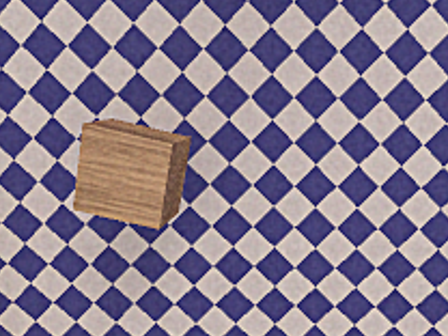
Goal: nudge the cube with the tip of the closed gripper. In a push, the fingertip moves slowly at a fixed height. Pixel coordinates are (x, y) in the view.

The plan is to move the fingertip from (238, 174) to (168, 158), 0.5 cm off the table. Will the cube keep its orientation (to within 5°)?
No
